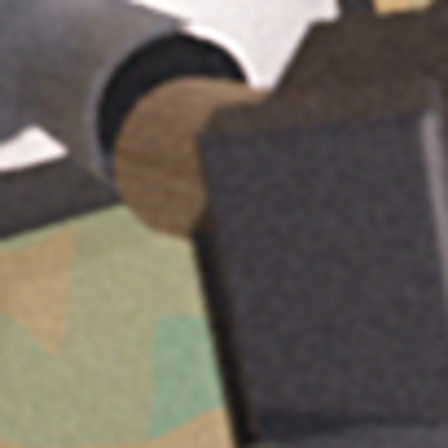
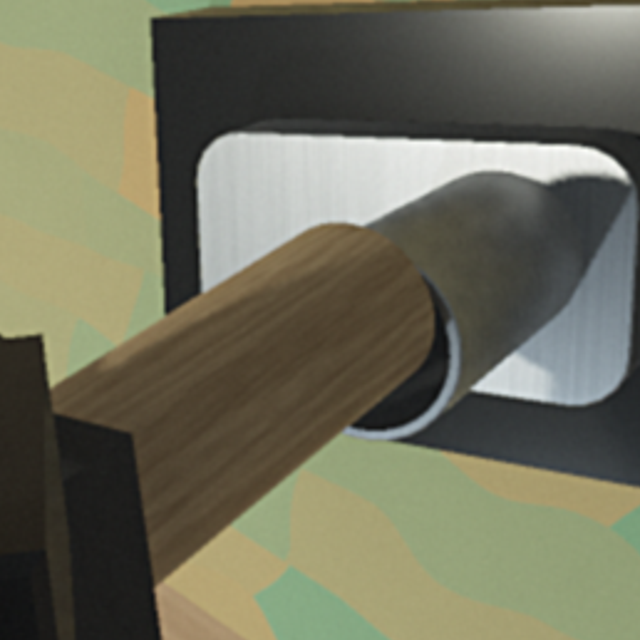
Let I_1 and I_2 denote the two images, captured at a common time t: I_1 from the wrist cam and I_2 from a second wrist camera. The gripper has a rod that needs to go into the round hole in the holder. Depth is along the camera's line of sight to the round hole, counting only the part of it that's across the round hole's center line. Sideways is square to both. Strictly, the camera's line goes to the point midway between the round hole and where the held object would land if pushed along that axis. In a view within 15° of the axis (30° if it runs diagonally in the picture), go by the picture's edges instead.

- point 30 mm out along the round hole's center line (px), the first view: (245, 149)
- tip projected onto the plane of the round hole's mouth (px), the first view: (181, 154)
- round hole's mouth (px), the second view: (359, 343)
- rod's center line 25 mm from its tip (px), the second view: (277, 358)
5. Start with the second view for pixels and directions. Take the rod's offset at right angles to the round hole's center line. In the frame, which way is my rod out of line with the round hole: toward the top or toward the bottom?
top
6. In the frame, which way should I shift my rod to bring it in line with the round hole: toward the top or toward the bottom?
bottom
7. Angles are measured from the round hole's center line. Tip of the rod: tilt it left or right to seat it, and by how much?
Left by 4°
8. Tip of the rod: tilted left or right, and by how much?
Right by 4°
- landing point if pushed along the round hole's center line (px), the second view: (361, 298)
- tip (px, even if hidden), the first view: (186, 156)
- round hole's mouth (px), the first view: (178, 113)
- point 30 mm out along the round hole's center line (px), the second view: (279, 397)
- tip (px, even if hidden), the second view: (356, 302)
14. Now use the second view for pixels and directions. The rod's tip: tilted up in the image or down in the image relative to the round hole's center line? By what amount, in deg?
7° up
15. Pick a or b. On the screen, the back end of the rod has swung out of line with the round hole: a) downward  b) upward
a
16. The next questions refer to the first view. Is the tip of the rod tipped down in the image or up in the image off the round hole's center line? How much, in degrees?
9° down
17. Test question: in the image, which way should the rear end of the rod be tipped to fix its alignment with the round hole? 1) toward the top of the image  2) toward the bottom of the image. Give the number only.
2
